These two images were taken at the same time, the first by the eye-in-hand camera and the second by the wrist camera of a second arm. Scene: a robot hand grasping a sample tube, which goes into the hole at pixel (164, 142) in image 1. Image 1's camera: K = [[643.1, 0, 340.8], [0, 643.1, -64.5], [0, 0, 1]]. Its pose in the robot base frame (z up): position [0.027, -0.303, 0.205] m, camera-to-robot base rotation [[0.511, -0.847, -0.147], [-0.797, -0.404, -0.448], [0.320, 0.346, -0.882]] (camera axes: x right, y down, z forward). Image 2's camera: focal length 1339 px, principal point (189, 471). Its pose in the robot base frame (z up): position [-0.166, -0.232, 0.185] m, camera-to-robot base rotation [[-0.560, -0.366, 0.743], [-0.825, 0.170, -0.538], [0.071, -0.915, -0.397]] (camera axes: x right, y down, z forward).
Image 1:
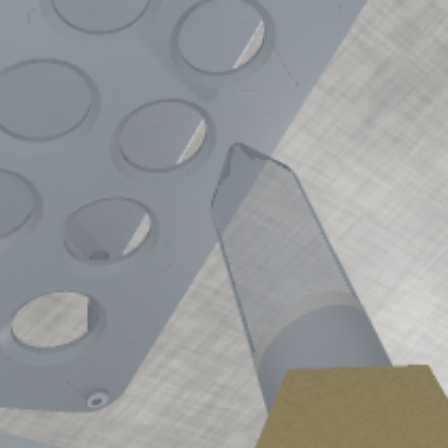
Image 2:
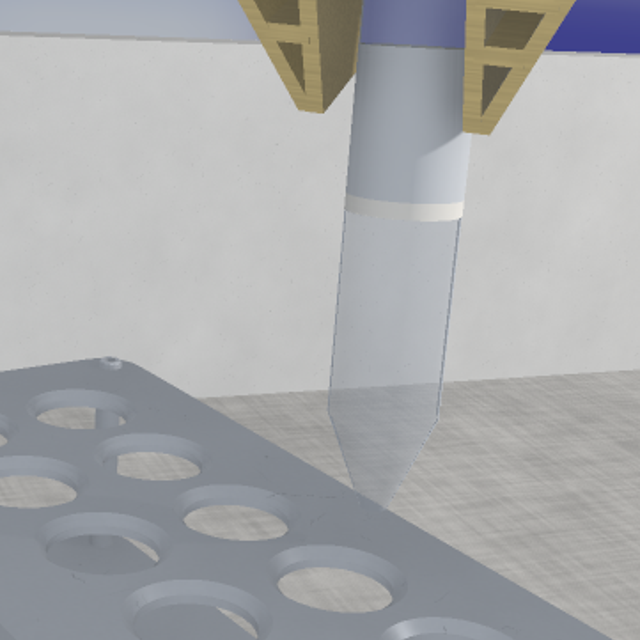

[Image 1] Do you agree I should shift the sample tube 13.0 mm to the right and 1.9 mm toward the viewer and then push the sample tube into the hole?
Not yet. That move goes the wrong way. Tilt the sample tube's back end 4° to the left and 3° away from the viewer, pivoting on its tip. Shift the sample tube 13.0 mm to the left and 1.9 mm toward the viewer. Then guide it straight in.
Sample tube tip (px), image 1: (237, 151)
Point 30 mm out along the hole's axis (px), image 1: (179, 266)
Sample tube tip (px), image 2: (373, 506)
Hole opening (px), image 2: (336, 577)
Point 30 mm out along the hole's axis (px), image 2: (362, 376)
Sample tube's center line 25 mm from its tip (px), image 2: (389, 340)
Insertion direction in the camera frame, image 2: [-0.07, 0.91, 0.40]
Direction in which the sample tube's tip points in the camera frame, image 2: [-0.05, 0.94, 0.33]
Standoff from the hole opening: 6.0 mm
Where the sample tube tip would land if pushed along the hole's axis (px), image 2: (368, 542)
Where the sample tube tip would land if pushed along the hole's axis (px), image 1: (232, 132)

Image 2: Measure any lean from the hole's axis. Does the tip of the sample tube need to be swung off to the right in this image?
No.
